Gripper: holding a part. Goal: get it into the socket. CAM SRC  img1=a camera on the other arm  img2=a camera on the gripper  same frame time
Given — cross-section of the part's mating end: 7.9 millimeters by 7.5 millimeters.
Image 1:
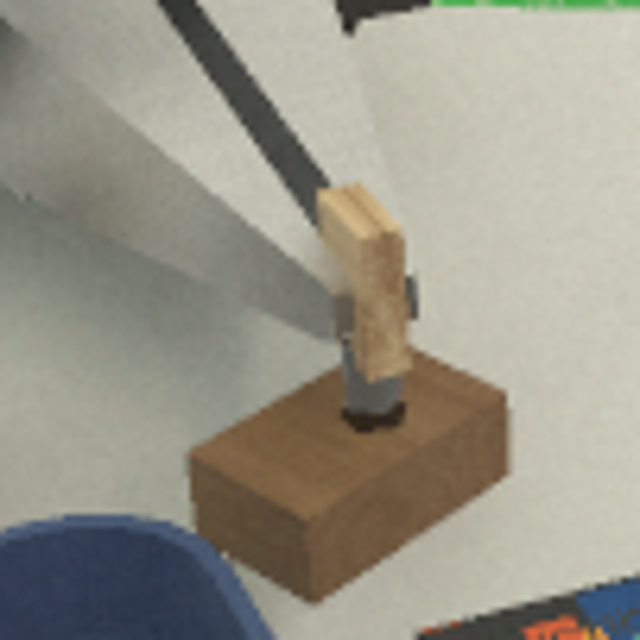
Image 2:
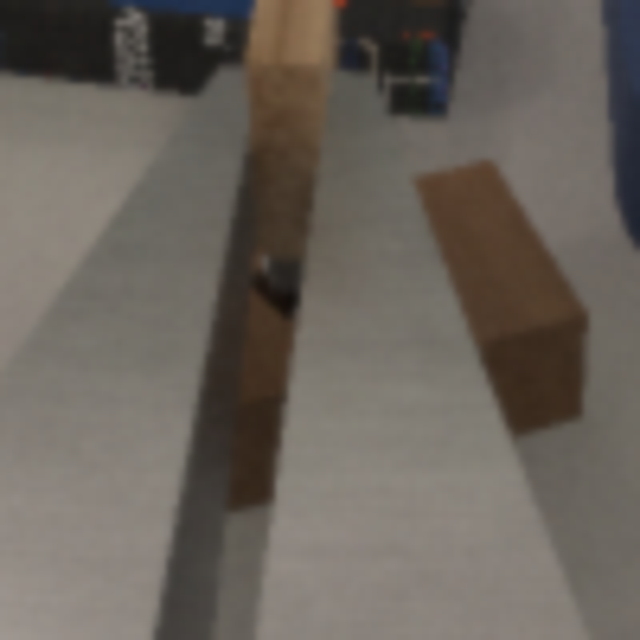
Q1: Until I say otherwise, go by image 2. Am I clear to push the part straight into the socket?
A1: No. Roll the part 22° anticlockwise, as seen from its top. Then slide it straight in.

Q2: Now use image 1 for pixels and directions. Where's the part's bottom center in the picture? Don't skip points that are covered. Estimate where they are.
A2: (372, 398)

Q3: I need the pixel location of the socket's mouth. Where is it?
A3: (374, 413)

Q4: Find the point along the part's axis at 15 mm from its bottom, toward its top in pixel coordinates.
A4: (365, 299)

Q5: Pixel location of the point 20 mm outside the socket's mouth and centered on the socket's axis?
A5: (365, 282)

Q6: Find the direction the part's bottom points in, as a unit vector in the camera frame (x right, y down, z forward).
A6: [0.01, 0.86, 0.51]

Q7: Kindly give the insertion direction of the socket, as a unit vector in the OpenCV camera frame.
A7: [0.01, 0.86, 0.51]

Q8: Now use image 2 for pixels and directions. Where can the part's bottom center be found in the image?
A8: (303, 265)

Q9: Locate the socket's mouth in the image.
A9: (302, 282)

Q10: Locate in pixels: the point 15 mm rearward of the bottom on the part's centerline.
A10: (296, 134)

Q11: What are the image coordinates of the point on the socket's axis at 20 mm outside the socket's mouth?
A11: (294, 106)

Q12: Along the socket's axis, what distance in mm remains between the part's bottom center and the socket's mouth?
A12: 2.3 mm

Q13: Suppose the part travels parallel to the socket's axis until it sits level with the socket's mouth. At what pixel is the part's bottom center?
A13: (304, 284)

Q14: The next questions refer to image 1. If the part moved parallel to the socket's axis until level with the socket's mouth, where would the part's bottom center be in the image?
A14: (372, 413)
